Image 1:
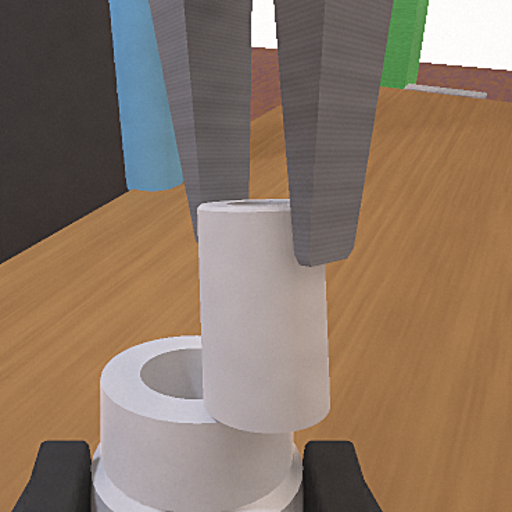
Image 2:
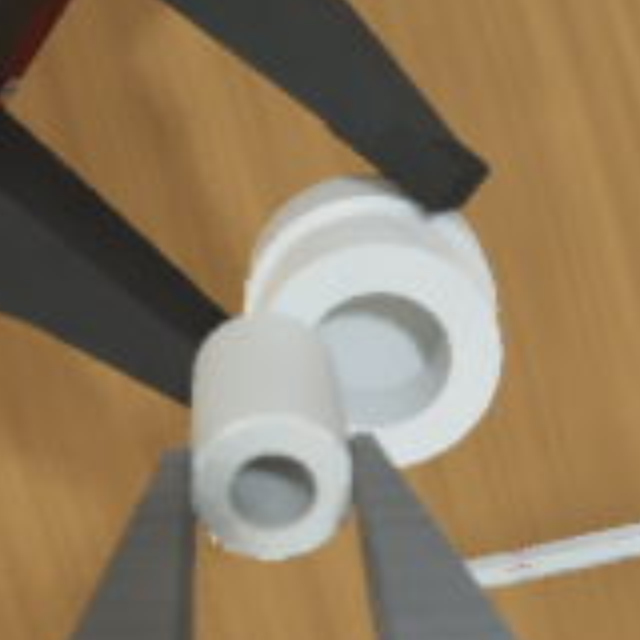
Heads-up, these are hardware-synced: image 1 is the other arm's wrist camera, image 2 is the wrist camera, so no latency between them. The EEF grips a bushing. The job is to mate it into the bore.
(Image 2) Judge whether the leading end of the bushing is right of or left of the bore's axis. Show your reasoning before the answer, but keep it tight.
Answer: Tip at (264, 377), bore at (378, 361)
Gap along the axis ≈ 0.6 mm
Pushed straight in, it lands at (264, 375)
Its miss has a component of 114.4 px left
Scale that way ≈ 8.26 px/mm
Offset = 114.4 / 8.26 = 13.8 mm
=> left
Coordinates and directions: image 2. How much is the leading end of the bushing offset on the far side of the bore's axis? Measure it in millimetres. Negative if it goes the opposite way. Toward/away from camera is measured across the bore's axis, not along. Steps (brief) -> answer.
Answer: Image 2: tip at (264, 377), bore at (378, 361)
Image 1: tip at (265, 399), bore at (196, 370)
Let g be the gap along the axis, d the offset away from image 2's camera, and s the offset to the right in image 2
s ≈ -13.8 mm
In image 2 it looks -0.1 mm out along the axis: 0.43 g + 0.9 d + 0.09 s = -0.1
In image 1 it looks -3.6 mm out along the axis: 0.91 g + 0.26 d + 0.32 s = -3.6
Solving: g = 0.6 mm, d = 1.0 mm
=> 1.0
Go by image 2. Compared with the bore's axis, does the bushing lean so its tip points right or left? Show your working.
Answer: Tip at (264, 377)
20 mm back along its center line: (270, 458)
If it were straight, that would be at (261, 459)
The difference has a component of 8.8 px right
At about 9.34 px/mm, that's 8.8 / 9.34 = 0.9 mm
Its tail end leans asin(0.9 / 20) = 3° that way, so its tip points left
=> left
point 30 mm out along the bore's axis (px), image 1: (196, 182)
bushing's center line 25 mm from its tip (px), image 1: (259, 218)
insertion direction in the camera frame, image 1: [0.00, 1.00, 0.02]
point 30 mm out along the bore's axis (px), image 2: (397, 489)
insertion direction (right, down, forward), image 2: [0.03, -0.49, 0.87]
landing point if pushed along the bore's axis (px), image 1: (265, 403)
